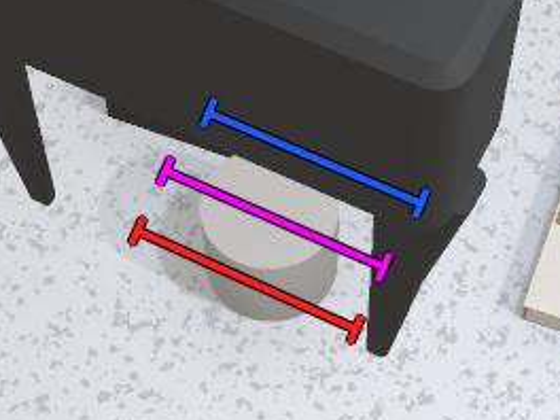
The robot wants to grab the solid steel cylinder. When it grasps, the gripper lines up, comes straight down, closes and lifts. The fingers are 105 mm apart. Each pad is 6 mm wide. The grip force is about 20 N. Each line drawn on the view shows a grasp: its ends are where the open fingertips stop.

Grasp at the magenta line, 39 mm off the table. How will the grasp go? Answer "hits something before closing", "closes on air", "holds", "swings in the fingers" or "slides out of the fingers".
holds
